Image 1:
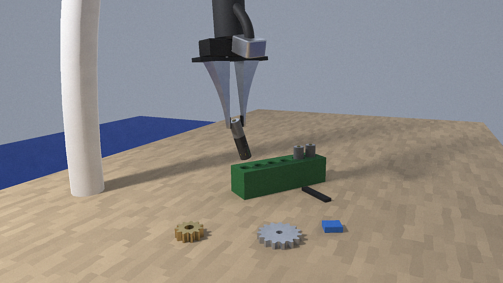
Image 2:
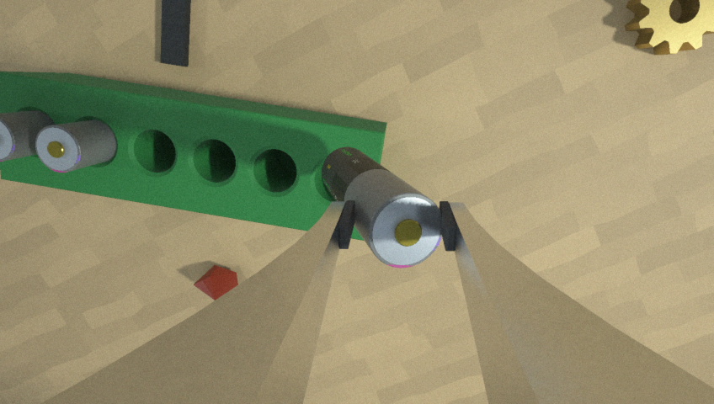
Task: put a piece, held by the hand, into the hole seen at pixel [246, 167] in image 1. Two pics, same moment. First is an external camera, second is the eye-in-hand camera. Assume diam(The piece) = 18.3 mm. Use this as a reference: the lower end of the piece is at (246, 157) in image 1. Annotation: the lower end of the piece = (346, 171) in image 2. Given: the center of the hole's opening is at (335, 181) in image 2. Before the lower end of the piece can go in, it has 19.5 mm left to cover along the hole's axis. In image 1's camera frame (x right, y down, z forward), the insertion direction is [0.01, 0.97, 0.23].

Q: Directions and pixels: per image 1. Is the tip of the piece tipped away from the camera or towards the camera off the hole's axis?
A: away

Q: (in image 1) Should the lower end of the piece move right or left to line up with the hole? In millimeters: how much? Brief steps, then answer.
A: Tip at (246, 157), hole at (246, 167)
Gap along the axis ≈ 19.5 mm
Pushed straight in, it lands at (246, 169)
Its miss has a component of 0.1 px left
Scale that way ≈ 0.62 px/mm
Offset = 0.1 / 0.62 = 0.2 mm
Answer: right, 0.2 mm

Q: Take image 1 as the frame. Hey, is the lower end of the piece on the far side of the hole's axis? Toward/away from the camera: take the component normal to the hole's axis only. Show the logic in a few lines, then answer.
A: Image 1: tip at (246, 157), hole at (246, 167)
Image 2: tip at (346, 171), hole at (335, 181)
Let g be the gap along the axis, d the offset away from image 1's camera, and s the offset to the right in image 1
s ≈ -0.2 mm
In image 1 it looks 15.4 mm out along the axis: 0.95 g + 0.3 d = 15.4
In image 2 it looks -5.2 mm out along the axis: 0.26 g + 0.96 d - 0.09 s = -5.2
Solving: g = 19.6 mm, d = -10.7 mm
Answer: no
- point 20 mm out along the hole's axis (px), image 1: (246, 155)
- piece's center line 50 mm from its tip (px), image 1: (236, 129)
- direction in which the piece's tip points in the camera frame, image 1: [0.28, 0.88, 0.40]
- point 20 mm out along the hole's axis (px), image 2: (328, 193)
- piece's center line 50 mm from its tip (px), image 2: (387, 212)
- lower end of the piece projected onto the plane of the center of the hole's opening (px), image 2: (351, 162)

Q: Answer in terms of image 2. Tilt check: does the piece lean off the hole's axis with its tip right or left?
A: left

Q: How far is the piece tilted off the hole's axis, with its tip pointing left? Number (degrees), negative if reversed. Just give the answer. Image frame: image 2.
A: 19
